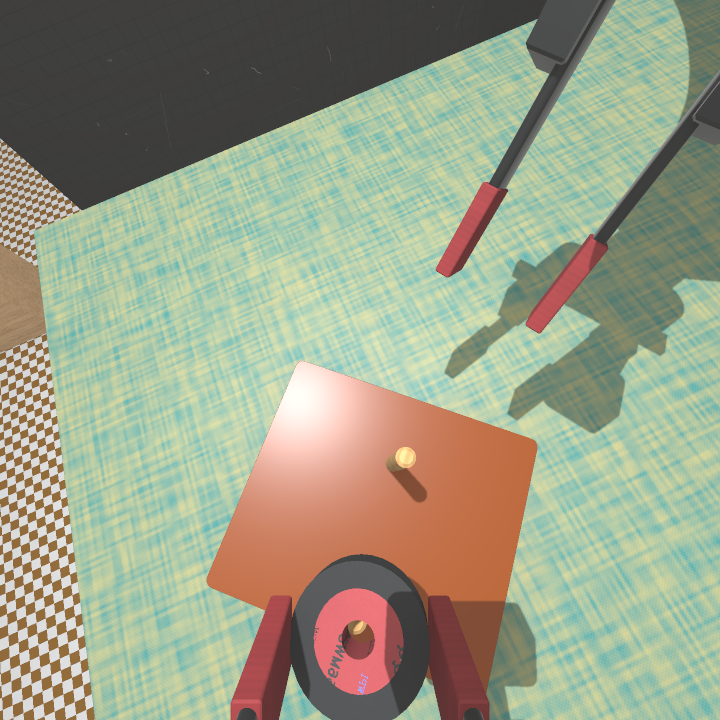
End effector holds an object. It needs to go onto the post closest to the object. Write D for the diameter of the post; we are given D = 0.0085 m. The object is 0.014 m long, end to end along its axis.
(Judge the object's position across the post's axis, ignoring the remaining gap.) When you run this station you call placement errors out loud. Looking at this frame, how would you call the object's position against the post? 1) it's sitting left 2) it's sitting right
2
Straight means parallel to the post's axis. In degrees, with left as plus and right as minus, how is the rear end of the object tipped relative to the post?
+7°
